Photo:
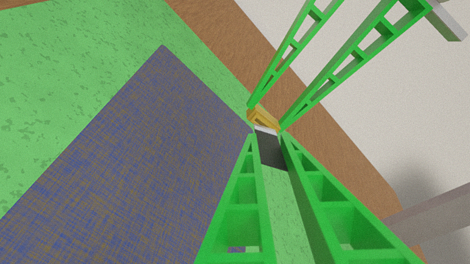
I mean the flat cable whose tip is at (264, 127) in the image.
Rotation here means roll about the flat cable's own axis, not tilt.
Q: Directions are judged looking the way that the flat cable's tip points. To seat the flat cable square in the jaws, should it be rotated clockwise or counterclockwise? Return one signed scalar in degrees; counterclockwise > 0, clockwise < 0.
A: 20
